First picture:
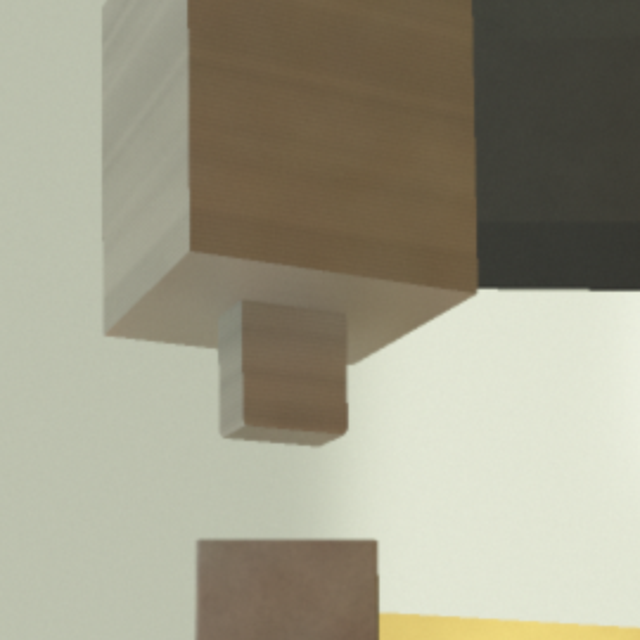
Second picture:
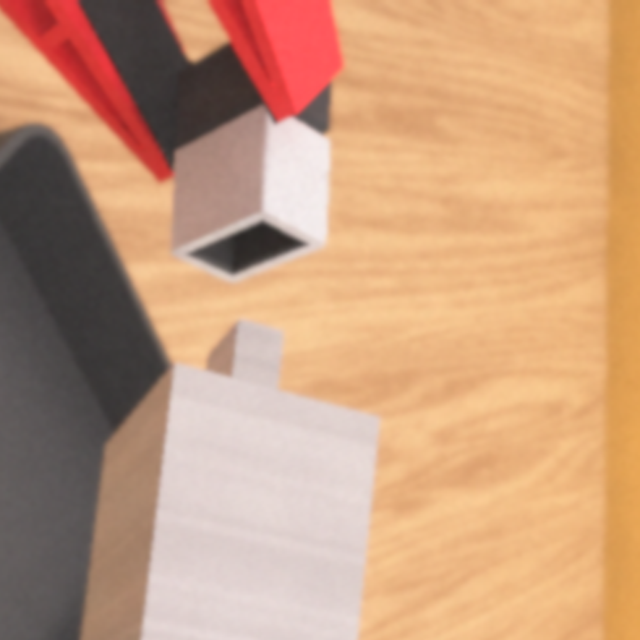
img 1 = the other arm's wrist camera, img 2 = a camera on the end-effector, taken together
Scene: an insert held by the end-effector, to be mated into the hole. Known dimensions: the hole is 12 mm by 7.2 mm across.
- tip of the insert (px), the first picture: [283, 436]
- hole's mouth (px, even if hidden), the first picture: [286, 555]
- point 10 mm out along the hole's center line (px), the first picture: [286, 450]
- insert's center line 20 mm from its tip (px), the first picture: [281, 226]
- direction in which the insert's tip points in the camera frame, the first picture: [0.01, 1.00, -0.06]
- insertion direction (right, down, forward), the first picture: [0.00, 0.99, -0.17]
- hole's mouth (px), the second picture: [246, 249]
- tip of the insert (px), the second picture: [245, 341]
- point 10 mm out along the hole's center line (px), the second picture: [243, 330]
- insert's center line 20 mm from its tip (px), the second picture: [226, 501]
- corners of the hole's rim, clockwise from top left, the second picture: [190, 253], [262, 222], [304, 244], [232, 273]
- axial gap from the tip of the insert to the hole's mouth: 11.4 mm
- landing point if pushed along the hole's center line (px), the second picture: [248, 248]
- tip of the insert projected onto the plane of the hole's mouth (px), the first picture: [283, 555]
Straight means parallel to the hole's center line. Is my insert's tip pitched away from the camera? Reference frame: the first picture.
Yes.
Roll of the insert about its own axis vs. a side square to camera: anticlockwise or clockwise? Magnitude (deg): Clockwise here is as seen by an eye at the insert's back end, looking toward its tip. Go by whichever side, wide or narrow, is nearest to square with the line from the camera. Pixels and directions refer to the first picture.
24° anticlockwise
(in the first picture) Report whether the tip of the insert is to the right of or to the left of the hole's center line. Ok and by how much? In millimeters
0.3 mm left
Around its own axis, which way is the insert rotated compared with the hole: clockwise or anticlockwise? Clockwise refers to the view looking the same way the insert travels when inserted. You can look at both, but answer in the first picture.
anticlockwise
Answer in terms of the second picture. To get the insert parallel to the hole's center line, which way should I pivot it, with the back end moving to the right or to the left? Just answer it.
right
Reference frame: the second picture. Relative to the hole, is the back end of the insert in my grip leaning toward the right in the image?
No
